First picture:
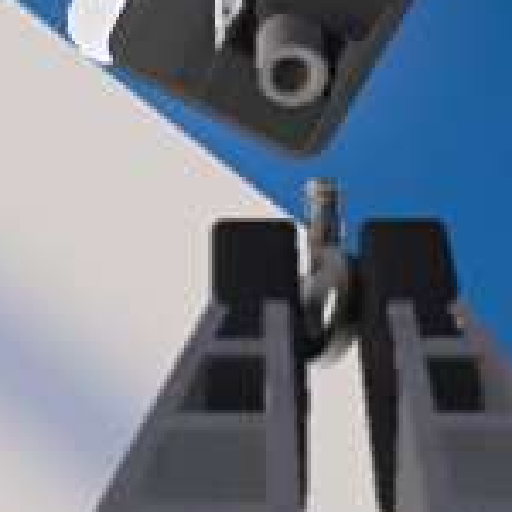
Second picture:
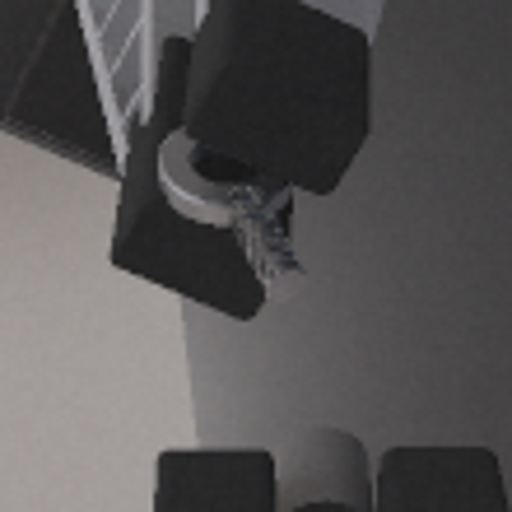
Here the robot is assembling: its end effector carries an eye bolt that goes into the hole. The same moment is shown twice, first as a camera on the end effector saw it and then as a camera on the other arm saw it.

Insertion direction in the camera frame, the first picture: [-0.01, -0.48, 0.88]
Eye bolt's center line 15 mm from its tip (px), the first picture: x=328, y=301
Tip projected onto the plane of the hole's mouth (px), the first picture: x=315, y=103
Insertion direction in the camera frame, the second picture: [0.00, 0.59, -0.81]
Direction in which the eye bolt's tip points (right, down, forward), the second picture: [0.32, 0.68, -0.66]

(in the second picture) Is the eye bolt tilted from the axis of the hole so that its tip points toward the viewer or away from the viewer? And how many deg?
11° away

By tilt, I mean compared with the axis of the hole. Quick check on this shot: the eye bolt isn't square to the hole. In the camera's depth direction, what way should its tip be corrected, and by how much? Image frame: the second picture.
Toward the camera, 11°
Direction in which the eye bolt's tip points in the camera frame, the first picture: [-0.01, -0.76, 0.65]
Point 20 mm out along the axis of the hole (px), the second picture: x=309, y=317
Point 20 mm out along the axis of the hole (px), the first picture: x=298, y=163
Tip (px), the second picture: x=285, y=285
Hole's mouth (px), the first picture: x=292, y=76
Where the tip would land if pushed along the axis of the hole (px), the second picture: x=294, y=425

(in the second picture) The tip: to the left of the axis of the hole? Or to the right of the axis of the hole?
Left

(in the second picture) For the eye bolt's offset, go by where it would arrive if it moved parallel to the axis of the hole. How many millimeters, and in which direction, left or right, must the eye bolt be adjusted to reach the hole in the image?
1.9 mm, right
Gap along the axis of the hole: 19.1 mm
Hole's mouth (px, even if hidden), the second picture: x=319, y=464

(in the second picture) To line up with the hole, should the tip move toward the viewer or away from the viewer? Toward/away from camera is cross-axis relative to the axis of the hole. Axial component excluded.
Away
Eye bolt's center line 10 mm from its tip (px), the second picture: x=247, y=209
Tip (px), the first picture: x=322, y=188

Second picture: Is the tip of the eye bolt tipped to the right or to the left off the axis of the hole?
Right

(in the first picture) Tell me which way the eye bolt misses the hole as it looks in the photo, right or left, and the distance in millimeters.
Right, 2.4 millimeters

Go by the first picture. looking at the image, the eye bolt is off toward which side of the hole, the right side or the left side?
the right side
